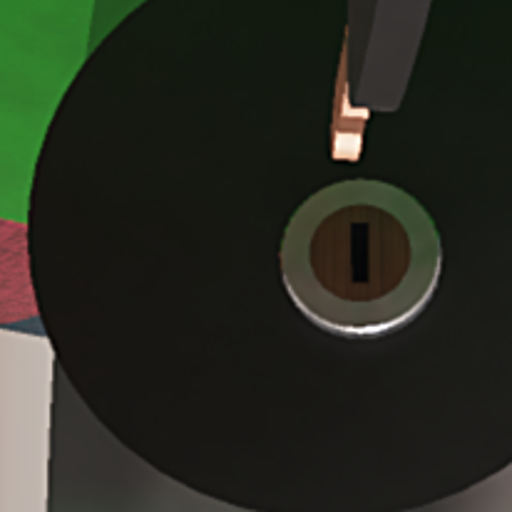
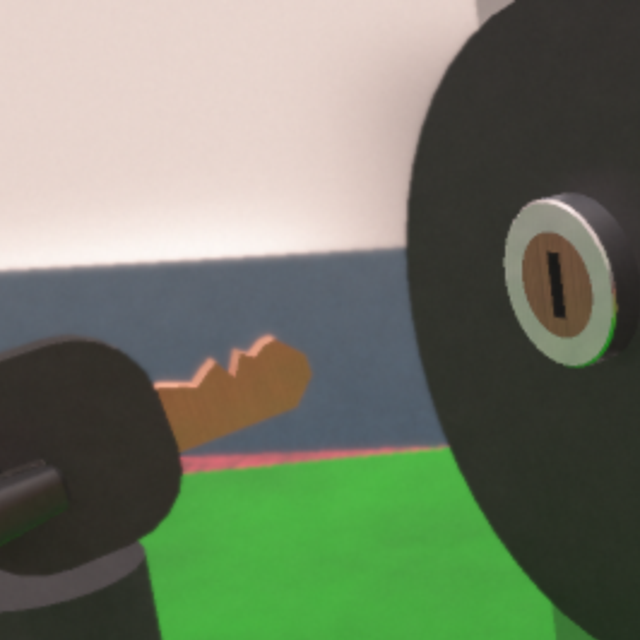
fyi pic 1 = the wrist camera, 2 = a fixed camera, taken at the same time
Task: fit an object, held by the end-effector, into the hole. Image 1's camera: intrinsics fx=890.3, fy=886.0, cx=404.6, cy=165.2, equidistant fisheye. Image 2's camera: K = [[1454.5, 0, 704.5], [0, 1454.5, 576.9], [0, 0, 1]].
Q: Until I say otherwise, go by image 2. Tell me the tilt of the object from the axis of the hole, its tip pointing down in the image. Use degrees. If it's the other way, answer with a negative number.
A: -4.6
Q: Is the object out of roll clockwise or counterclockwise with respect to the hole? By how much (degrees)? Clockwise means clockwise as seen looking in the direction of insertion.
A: Clockwise, 1.4°
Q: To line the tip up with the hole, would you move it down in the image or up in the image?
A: Up
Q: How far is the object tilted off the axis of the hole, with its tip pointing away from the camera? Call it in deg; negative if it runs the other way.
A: -11.7
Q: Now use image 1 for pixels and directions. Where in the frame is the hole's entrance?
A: (360, 252)
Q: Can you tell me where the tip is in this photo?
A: (342, 135)
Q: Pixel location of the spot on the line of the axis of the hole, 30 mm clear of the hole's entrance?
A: (348, 179)
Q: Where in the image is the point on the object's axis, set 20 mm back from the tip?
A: (369, 14)
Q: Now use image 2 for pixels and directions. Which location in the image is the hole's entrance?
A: (556, 285)
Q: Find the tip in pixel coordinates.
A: (305, 362)
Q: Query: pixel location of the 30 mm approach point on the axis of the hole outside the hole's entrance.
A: (377, 335)
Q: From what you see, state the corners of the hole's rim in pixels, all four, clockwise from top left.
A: (546, 251), (559, 253), (566, 319), (554, 317)
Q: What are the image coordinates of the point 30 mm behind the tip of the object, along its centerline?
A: (61, 454)
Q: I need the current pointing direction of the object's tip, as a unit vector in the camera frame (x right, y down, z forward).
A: [0.79, -0.41, 0.45]
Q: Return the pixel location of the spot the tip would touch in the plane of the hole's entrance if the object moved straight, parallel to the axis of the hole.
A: (557, 291)
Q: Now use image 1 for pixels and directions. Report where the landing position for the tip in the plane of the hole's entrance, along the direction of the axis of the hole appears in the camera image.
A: (360, 247)
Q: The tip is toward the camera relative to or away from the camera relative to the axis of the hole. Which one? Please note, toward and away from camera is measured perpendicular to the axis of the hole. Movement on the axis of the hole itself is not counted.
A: Away
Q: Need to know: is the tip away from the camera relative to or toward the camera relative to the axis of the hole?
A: Away
